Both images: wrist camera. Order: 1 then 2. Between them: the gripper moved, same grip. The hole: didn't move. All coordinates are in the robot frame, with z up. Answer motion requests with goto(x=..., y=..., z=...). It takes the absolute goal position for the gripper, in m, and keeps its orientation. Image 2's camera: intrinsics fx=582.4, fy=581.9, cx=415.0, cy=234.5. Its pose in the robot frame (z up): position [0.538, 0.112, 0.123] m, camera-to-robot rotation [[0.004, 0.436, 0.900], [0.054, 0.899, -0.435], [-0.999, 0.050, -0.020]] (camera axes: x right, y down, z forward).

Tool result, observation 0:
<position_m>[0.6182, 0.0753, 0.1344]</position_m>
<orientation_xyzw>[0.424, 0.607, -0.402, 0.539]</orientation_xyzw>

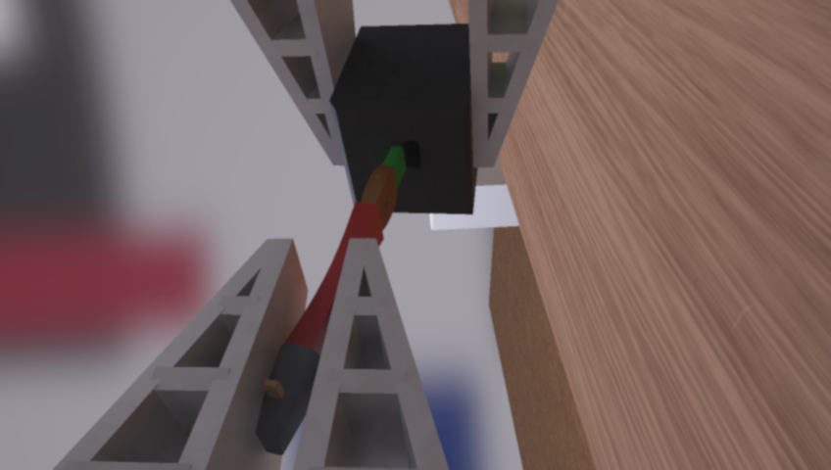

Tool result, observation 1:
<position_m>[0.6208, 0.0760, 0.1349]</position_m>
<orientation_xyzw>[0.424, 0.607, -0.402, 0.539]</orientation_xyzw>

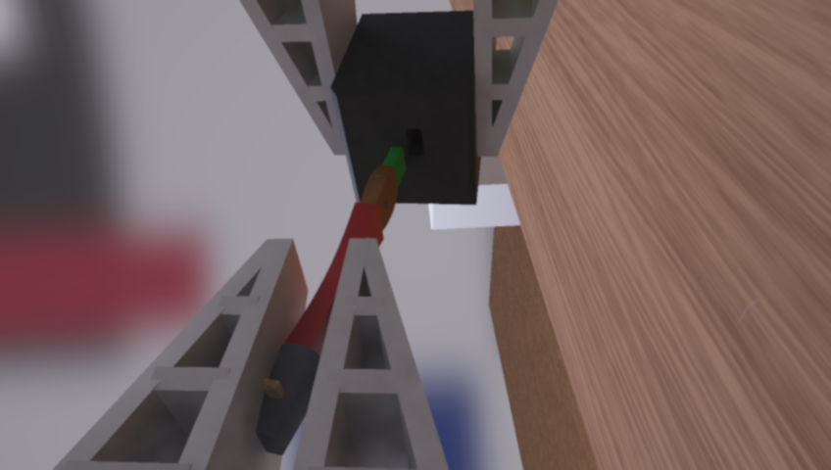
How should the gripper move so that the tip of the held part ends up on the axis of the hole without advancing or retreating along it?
goto(x=0.6176, y=0.0755, z=0.1320)
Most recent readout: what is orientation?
[0.424, 0.607, -0.402, 0.539]
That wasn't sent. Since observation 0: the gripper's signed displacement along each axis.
[0.0026, 0.0007, 0.0005]
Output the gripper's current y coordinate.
0.0760
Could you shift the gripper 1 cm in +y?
goto(x=0.6208, y=0.0860, z=0.1349)
